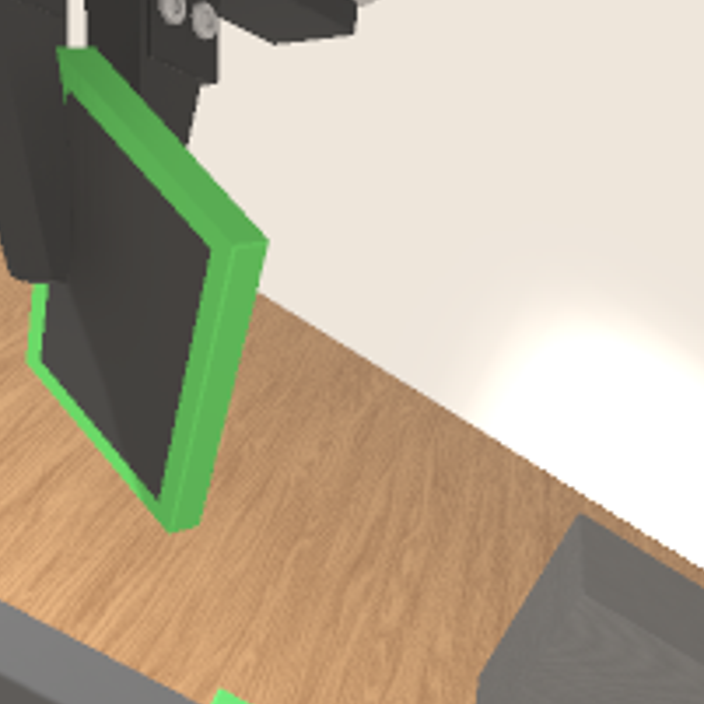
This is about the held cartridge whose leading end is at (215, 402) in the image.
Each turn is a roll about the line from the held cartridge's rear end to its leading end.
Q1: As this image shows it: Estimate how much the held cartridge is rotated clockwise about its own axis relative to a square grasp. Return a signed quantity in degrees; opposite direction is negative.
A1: -17
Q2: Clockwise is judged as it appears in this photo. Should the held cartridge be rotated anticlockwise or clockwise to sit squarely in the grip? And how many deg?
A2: 17° clockwise
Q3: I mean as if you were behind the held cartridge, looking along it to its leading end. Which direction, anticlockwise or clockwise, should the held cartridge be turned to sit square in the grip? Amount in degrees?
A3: 17° anticlockwise
